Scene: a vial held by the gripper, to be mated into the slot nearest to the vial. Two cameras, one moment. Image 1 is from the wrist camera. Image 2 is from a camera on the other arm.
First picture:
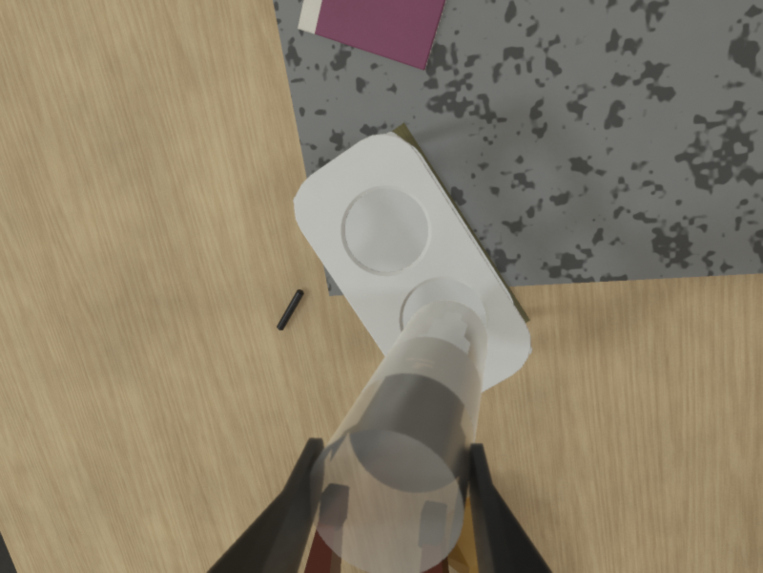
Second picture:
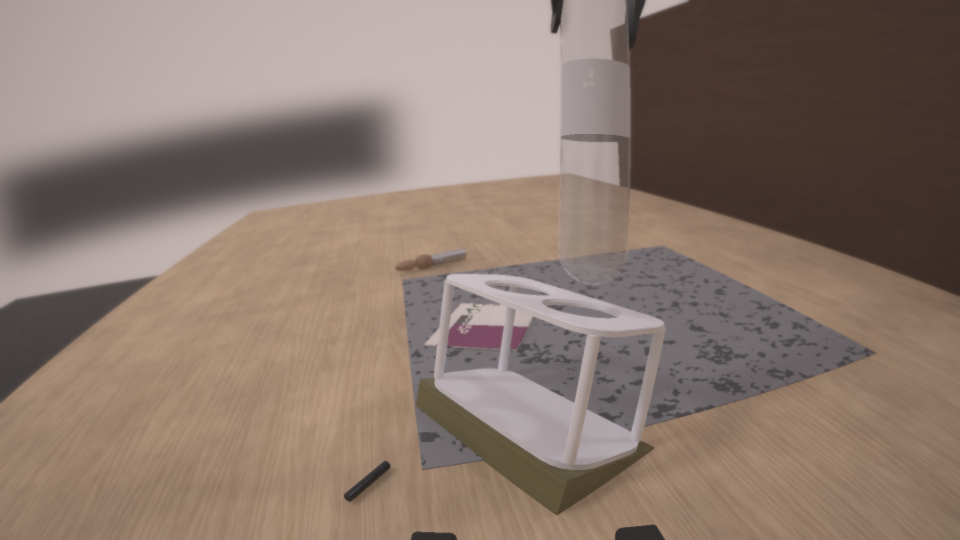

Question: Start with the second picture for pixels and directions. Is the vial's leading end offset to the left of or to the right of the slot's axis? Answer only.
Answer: right
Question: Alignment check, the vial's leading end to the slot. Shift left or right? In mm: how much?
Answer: left, 2.3 mm
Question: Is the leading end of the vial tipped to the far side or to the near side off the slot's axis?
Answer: far side
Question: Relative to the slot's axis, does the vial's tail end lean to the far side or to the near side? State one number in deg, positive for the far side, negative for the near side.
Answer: -2
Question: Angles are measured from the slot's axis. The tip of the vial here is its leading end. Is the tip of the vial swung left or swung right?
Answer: It's swung right.
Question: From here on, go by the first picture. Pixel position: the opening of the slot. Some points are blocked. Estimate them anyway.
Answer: [443, 320]
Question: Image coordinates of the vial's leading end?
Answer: [449, 330]
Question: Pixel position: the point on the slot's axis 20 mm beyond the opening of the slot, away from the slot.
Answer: [444, 334]
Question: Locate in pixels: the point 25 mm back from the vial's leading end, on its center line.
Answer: [442, 350]
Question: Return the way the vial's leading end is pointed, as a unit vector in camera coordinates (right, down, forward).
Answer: [0.22, -0.19, 0.96]
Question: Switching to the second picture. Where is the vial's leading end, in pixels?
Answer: [591, 283]
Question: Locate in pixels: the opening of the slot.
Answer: [582, 307]
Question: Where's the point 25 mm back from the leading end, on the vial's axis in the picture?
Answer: [593, 223]
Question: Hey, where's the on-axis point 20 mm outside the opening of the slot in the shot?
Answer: [589, 260]
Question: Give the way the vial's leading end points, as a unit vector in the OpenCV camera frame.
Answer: [-0.01, 0.99, 0.14]
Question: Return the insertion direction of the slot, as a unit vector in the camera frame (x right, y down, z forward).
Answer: [-0.13, 0.98, 0.14]
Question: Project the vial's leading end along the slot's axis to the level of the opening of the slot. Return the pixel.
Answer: [587, 308]
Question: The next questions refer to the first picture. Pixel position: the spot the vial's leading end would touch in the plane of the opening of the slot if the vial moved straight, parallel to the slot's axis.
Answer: [449, 323]
